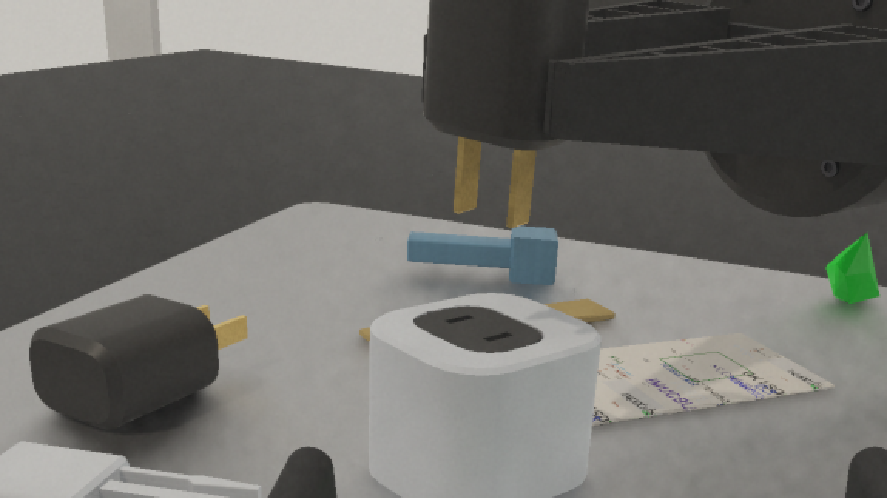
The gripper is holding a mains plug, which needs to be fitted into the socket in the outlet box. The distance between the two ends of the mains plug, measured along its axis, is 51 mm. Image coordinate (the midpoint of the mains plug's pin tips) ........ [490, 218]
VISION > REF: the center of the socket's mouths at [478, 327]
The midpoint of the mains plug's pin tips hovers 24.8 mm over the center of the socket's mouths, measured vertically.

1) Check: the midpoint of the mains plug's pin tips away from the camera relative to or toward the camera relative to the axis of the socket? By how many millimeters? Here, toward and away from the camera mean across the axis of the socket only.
toward, 2.9 mm

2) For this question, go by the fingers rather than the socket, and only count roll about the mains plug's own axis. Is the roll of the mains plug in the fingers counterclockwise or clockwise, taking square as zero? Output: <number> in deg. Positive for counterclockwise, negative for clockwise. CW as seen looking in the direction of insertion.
16.4

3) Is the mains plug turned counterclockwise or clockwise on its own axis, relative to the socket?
counterclockwise

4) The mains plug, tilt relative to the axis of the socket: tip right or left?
left

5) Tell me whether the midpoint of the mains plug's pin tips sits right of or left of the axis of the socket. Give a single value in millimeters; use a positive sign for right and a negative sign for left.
1.2

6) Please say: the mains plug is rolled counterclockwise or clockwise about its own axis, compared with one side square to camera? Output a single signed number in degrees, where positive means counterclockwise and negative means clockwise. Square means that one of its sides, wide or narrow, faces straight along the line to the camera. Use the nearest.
-31.0
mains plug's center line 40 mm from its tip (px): [509, 8]
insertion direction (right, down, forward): [-0.09, 0.91, 0.41]
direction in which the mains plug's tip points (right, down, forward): [-0.12, 0.89, 0.44]
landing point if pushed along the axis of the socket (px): [484, 332]
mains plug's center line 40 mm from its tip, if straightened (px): [503, 7]
